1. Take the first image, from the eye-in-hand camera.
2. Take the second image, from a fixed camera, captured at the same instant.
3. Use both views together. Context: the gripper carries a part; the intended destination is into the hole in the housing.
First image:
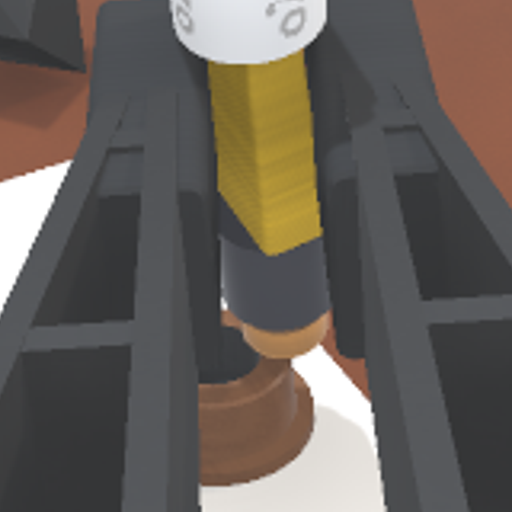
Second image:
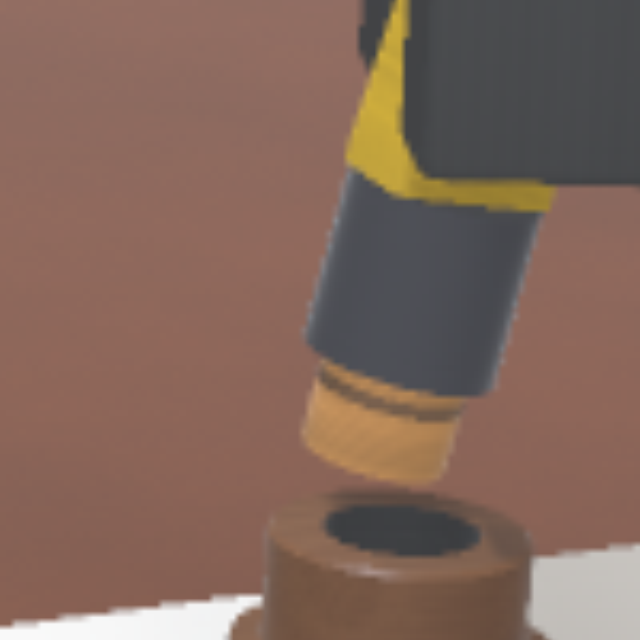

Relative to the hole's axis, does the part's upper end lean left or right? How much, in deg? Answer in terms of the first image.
2° left
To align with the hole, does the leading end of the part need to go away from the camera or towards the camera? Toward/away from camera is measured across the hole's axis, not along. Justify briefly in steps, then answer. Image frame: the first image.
The first image: leading end at x=284, y=326, hole at x=215, y=354
The second image: leading end at x=372, y=455, hole at x=402, y=530
Let g be the gap along the axis, d the offset away from the first image's camera, and s the offset to the right in the first image
s ≈ 8.0 mm
In the first image it looks 2.3 mm out along the axis: 0.77 g + 0.64 d - 0.02 s = 2.3
In the second image it looks -2.3 mm across the axis (right is positive): -0.98 d - 0.18 s = -2.3
Solving: g = 2.5 mm, d = 0.9 mm
=> towards
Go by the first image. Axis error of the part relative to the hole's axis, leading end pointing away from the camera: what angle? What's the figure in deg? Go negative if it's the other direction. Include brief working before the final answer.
If it were straight, the part would be seen about 51° from end-on
It's seen about 41° from end-on
Its upper end leans 51 - 41 = 10° towards the camera, so its leading end points away from the camera
=> 10
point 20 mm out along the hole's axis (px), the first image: x=200, y=208
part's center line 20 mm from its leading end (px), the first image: x=270, y=201
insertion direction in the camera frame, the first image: [0.11, 0.87, 0.49]
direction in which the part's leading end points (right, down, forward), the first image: [0.13, 0.76, 0.64]
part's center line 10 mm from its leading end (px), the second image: x=411, y=315
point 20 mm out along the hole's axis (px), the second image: x=424, y=233
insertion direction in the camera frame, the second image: [-0.14, 0.92, 0.36]
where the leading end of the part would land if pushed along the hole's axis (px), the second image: x=370, y=490
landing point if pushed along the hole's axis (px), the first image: x=286, y=343
